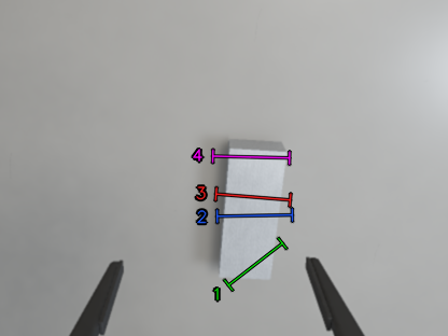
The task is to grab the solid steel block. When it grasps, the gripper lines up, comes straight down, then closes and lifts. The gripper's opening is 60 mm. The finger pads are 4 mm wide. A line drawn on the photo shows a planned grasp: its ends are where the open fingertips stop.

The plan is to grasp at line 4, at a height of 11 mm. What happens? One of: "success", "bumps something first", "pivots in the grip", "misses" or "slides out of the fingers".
pivots in the grip
